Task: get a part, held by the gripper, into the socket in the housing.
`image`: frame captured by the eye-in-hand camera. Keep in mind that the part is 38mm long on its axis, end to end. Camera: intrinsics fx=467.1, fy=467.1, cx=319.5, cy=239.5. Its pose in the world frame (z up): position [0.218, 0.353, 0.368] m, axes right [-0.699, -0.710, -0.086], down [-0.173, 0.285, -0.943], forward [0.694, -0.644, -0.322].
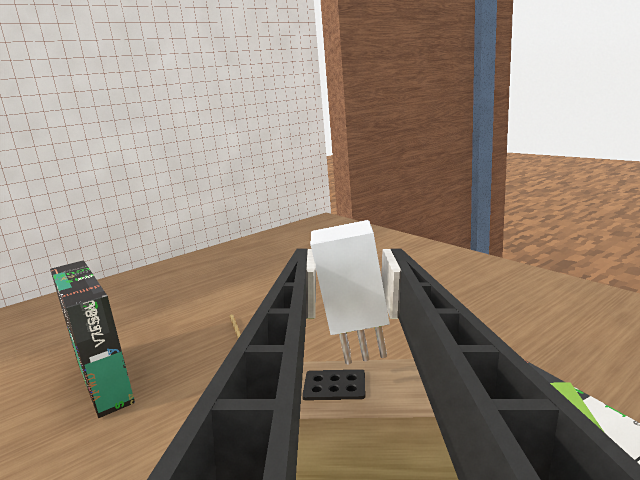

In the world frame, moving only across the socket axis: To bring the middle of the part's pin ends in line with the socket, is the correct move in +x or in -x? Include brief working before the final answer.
Move right ≈ -9.6 mm, along [-0.71, -0.70, 0.00]
Move away from the camera ≈ -0.3 mm, along [0.70, -0.71, 0.00]
x: -9.6 × -0.71 + -0.3 × 0.7 = 6.6 mm
=> +x

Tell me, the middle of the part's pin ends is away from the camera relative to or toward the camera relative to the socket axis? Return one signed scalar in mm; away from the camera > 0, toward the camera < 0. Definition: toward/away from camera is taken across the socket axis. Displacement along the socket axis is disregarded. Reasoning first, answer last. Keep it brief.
Leading end at (365, 354), socket at (334, 382)
Gap along the axis ≈ 8.8 mm
Pushed straight in, it lands at (366, 380)
Its miss has a component of 0.6 px away from the camera
Scale that way ≈ 2.07 px/mm
Offset = 0.6 / 2.07 = 0.3 mm
=> 0.3

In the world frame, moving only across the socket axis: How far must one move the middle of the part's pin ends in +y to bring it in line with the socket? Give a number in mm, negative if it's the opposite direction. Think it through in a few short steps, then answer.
Move right ≈ -9.6 mm, along [-0.71, -0.70, 0.00]
Move away from the camera ≈ -0.3 mm, along [0.70, -0.71, 0.00]
y: -9.6 × -0.7 + -0.3 × -0.71 = 6.9 mm
=> 6.9

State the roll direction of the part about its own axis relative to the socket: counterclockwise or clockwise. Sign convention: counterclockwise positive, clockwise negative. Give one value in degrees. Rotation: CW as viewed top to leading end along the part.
5

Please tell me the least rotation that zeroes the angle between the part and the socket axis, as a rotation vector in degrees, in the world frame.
[4, -5, 0]

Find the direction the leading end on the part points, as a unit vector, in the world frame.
[-0.09, -0.07, -0.99]
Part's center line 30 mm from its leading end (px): (346, 259)
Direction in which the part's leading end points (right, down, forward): [0.20, 0.93, 0.30]
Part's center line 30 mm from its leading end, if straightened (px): (359, 258)
